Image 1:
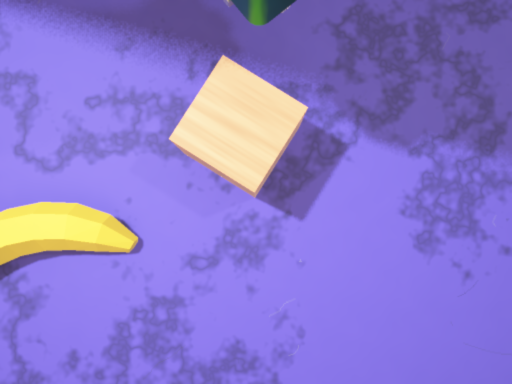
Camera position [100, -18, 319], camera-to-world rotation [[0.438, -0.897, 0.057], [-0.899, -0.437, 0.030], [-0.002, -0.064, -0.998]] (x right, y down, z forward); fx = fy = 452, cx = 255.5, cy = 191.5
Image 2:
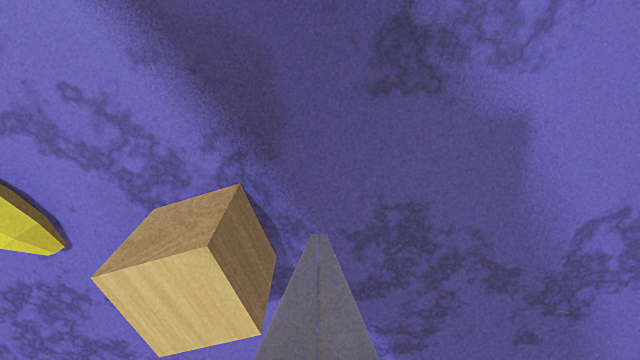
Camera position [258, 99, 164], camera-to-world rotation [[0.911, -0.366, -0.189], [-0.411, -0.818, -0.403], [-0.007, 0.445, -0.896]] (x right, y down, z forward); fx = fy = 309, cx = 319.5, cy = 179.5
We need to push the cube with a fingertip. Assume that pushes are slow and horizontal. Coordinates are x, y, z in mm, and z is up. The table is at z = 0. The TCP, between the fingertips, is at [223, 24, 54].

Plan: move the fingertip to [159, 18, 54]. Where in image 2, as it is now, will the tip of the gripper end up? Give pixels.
[204, 290]

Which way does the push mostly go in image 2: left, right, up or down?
left

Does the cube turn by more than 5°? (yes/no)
no

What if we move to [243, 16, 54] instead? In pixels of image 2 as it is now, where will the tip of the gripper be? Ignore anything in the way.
[368, 235]
